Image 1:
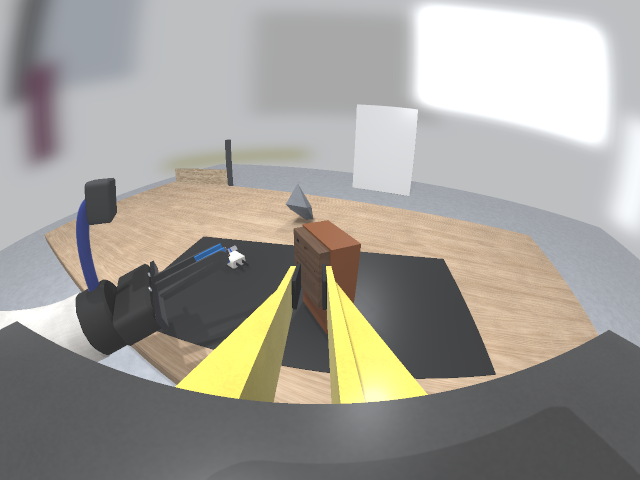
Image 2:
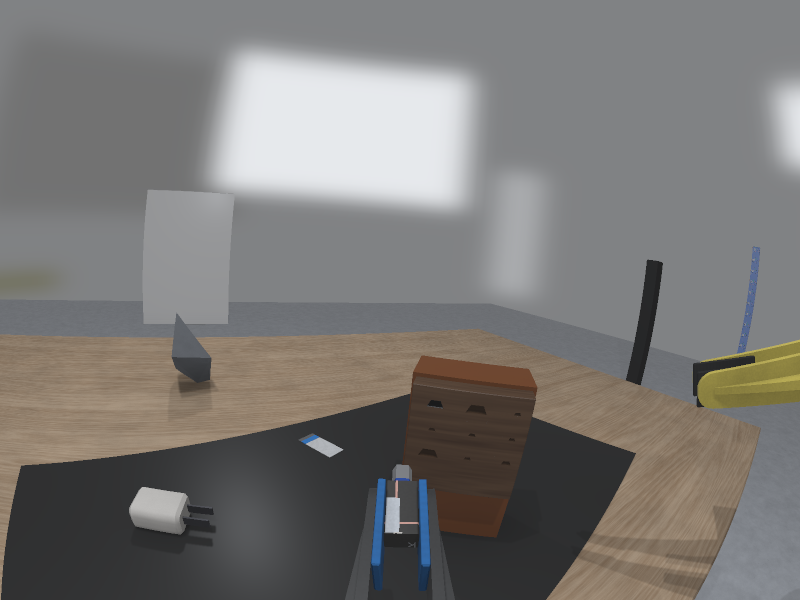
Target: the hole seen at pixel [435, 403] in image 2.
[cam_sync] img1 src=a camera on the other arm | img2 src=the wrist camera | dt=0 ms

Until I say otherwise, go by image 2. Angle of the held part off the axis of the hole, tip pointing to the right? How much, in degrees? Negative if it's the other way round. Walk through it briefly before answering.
Tip at (402, 467)
30 mm back along its center line: (401, 534)
If it were straight, that would be at (382, 519)
The difference has a component of 22.9 px to the right
At about 3.34 px/mm, that's 22.9 / 3.34 = 6.9 mm
Its rear end leans asin(6.9 / 30) = 13° that way, so its tip points to the left
Answer: -13

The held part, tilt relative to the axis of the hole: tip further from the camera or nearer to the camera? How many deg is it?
10° nearer

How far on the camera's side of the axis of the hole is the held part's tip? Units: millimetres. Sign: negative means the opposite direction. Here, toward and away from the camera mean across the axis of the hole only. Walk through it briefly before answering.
Image 2: tip at (402, 467), hole at (435, 403)
Image 1: tip at (236, 247), hole at (297, 240)
Let g be the gap along the axis, d the offset away from image 2's camera, and s the offset to the right in image 2
s ≈ -5.3 mm
In image 2 it looks 26.0 mm out along the axis: 0.41 g + 0.91 d + 0.03 s = 26.0
In image 1 it looks 67.2 mm out along the axis: 0.94 g + 0.2 d - 0.27 s = 67.2
Solving: g = 70.6 mm, d = -3.1 mm
Answer: 3.1
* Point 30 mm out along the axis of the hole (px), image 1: (272, 245)
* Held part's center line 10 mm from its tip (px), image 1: (228, 251)
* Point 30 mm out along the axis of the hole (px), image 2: (428, 428)
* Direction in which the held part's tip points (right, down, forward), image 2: [0.02, -0.34, 0.94]
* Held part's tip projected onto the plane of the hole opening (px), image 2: (427, 396)
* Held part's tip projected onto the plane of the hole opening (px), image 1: (296, 236)
